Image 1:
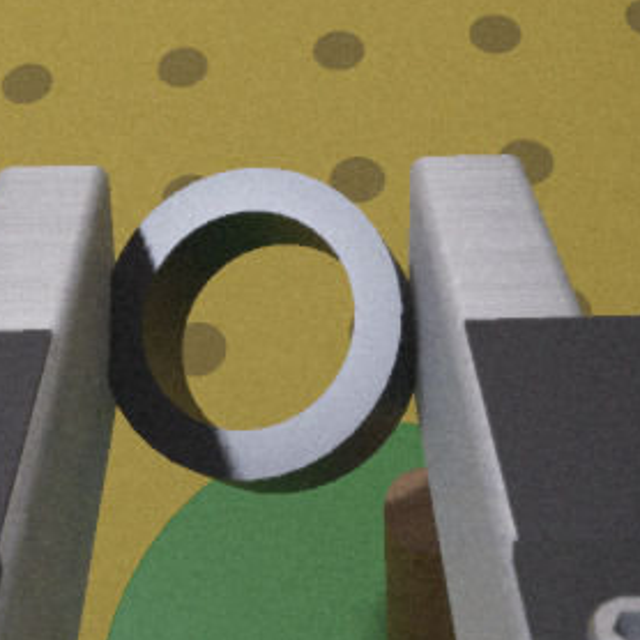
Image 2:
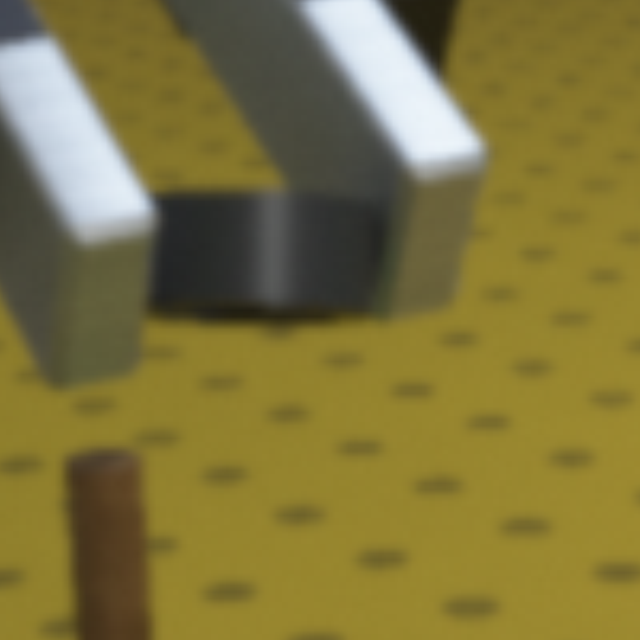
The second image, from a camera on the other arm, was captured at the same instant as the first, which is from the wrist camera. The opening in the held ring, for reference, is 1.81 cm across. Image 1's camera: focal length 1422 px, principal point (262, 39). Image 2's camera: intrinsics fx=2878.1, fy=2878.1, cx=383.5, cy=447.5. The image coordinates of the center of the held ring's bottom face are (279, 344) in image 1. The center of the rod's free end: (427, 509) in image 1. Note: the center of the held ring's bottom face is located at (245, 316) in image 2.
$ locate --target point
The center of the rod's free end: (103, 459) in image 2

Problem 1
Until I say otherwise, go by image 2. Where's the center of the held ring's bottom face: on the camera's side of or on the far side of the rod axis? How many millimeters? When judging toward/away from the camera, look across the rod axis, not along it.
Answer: camera's side, 4 mm

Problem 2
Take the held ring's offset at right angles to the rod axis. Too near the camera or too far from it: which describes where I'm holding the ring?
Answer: Too near the camera.
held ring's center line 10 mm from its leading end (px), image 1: (250, 320)
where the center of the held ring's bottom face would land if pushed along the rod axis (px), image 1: (290, 419)
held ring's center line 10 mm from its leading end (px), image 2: (247, 216)
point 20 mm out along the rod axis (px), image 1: (430, 412)
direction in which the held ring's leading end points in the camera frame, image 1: [0.25, 0.39, 0.89]
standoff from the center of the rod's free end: 15 mm

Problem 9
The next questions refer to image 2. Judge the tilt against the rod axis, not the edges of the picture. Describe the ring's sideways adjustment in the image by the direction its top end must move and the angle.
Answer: Left, 4°

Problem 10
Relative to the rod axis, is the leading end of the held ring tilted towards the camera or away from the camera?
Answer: towards

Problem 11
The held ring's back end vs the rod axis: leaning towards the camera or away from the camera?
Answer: away
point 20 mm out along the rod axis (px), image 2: (91, 268)
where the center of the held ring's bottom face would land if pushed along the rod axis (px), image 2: (252, 463)
